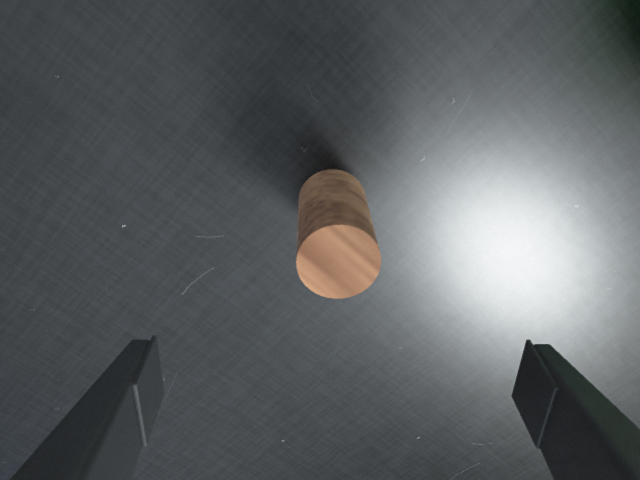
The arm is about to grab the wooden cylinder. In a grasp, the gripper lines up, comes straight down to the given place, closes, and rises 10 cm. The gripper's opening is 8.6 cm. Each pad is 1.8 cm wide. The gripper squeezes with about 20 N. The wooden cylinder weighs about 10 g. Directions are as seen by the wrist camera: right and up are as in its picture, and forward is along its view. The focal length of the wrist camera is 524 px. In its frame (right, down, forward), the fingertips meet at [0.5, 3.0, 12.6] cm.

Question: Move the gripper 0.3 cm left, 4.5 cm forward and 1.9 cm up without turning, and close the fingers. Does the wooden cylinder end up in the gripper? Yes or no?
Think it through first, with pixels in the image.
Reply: Open fingertips: [194, 273] and [458, 277]
Their height above the table: 1.8 cm
Way in: clear.
The fingers overlap it by 2.4 cm from their tips.
They only catch its edge, so the first finger pushes it aside.
Answer: No

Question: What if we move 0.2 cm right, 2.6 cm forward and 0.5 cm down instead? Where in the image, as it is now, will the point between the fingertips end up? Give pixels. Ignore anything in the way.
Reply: [345, 361]

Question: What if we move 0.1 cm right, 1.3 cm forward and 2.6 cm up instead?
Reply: [344, 258]

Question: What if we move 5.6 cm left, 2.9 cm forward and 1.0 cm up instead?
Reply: [146, 307]

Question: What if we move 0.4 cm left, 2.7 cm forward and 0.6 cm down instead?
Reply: [325, 364]

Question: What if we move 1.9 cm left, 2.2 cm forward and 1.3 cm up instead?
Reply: [272, 300]

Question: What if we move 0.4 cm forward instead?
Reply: [340, 362]
